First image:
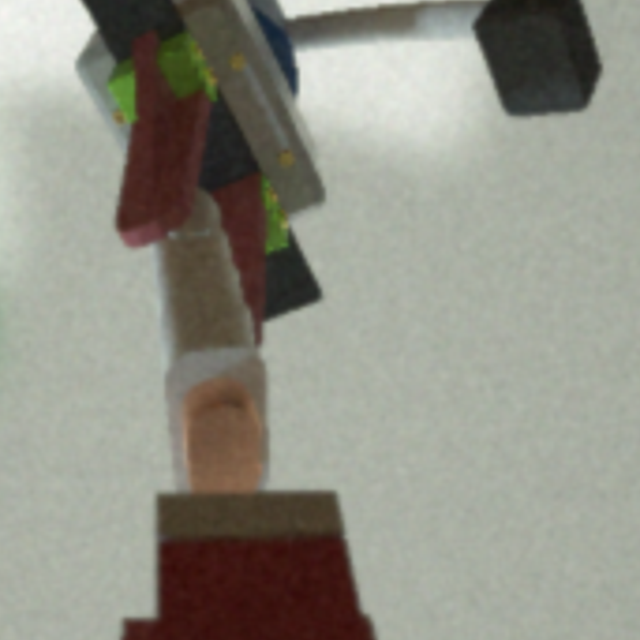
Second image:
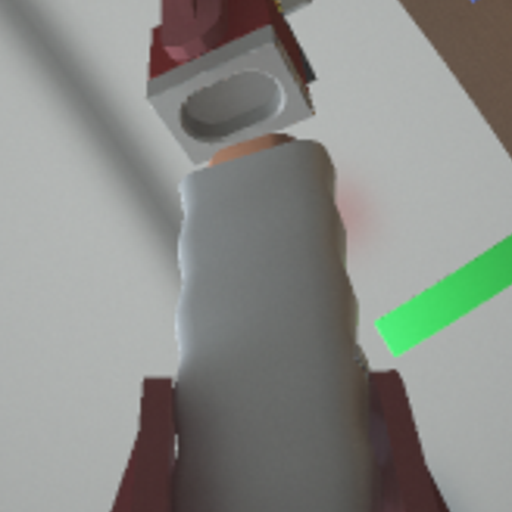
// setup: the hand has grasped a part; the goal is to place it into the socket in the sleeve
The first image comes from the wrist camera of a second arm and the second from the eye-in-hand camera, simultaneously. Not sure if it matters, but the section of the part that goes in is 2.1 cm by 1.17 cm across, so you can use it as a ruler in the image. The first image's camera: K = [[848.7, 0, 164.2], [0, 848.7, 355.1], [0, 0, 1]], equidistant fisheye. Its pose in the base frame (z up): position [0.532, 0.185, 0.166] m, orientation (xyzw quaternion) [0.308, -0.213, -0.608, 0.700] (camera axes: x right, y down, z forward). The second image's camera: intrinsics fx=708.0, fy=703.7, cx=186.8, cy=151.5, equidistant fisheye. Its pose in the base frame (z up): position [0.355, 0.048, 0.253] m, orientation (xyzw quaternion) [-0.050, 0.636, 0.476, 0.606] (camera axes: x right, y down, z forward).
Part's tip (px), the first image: [224, 459]
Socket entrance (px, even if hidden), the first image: [239, 572]
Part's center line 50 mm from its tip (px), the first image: [195, 305]
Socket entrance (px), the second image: [232, 108]
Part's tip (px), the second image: [256, 158]
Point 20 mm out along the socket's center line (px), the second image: [236, 162]
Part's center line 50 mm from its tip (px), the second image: [269, 369]
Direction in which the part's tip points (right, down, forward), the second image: [0.02, -0.68, 0.73]
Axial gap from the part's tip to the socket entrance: 19.6 mm
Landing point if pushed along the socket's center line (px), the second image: [249, 105]
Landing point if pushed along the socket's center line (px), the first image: [231, 553]
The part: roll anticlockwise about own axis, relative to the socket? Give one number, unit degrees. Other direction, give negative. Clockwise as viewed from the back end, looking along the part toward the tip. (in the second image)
-5
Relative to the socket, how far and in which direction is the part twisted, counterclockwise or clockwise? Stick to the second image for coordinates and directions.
It's twisted 5° clockwise.
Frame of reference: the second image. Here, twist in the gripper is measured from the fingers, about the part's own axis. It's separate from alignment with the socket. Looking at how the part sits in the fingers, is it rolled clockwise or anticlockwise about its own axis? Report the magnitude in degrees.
Anticlockwise, 23 degrees
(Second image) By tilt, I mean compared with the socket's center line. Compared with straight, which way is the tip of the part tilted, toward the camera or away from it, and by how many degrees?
Toward the camera, 4°
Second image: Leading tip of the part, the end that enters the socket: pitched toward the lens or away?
Toward the lens
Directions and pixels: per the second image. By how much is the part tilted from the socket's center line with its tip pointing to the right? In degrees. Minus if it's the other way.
+2
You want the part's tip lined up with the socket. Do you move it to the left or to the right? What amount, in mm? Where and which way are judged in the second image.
Left, 4.2 mm
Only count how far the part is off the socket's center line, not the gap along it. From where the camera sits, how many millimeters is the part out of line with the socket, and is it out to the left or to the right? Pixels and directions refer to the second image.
4.2 mm, to the right
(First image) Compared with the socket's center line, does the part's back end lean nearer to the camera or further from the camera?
Further
